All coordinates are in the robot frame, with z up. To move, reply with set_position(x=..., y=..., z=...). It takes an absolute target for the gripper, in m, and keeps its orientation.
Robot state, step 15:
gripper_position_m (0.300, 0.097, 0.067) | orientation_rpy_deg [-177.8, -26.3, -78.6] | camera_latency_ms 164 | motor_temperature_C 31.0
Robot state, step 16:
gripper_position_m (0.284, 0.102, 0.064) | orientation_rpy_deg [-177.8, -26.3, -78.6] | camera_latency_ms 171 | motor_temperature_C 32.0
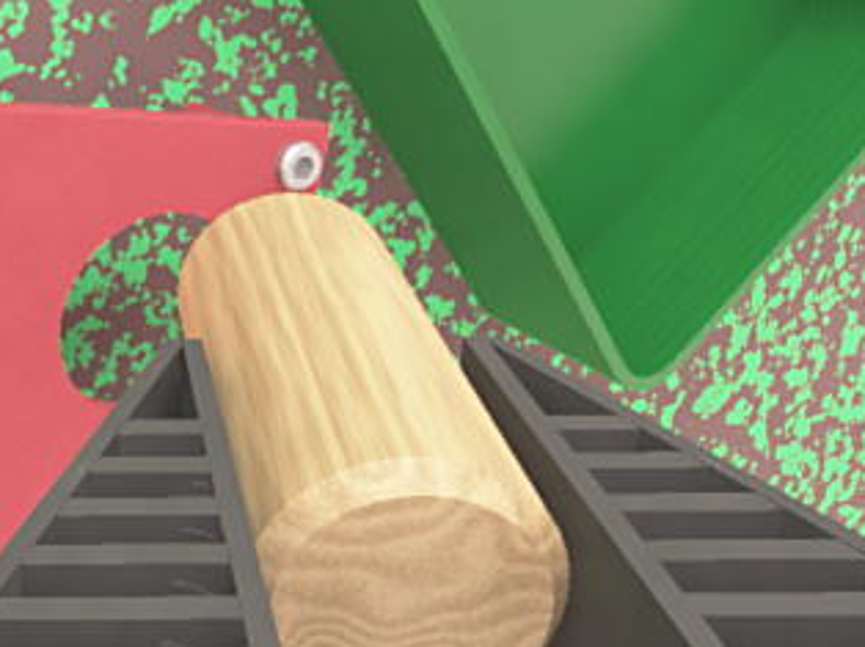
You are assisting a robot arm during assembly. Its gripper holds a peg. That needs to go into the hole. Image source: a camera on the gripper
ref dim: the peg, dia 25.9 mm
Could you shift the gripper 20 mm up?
set_position(x=0.284, y=0.102, z=0.084)
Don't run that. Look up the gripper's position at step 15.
(0.300, 0.097, 0.067)
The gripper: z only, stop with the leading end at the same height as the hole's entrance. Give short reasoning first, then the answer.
Now at (0.284, 0.102, 0.064)
Move by (0.000, 0.000, -0.016)
x: 0.284 + 0.000 = 0.284
y: 0.102 + 0.000 = 0.102
z: 0.064 - 0.016 = 0.048
Answer: set_position(x=0.284, y=0.102, z=0.048)
